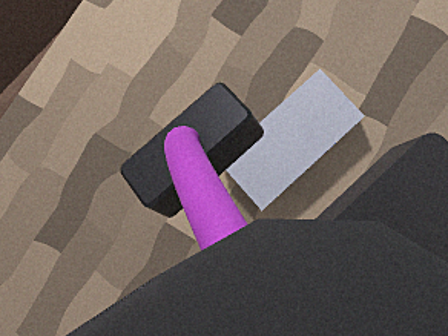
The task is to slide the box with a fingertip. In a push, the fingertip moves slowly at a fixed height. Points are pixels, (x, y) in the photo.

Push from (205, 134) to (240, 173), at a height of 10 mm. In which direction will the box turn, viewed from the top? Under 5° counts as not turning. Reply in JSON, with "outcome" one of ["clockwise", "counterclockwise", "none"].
{"outcome": "counterclockwise"}
